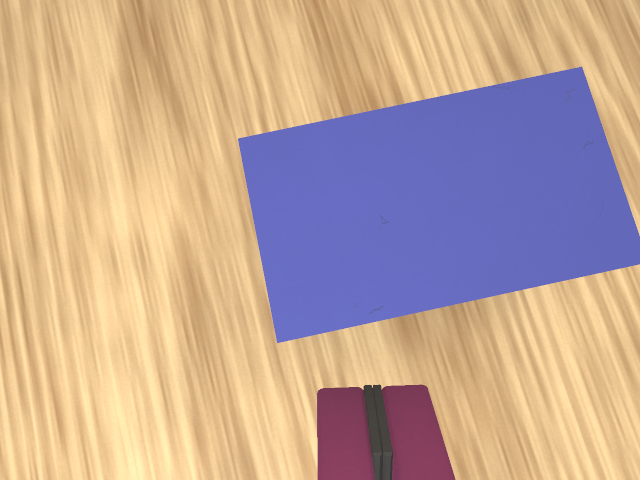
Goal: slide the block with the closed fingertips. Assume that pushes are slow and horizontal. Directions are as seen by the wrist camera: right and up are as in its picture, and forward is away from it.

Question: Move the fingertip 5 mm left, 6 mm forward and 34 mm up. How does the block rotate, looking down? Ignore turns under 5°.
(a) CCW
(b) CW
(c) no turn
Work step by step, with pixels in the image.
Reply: The push goes from [371, 403] to [349, 266].
In the image, it goes mostly up.
The center of mass is at [412, 223]. Projected to the push's height, it's at [425, 209].
The push's line passes left of the center of mass.
Pushing up, left of the center of mass, turns it clockwise.
Answer: b
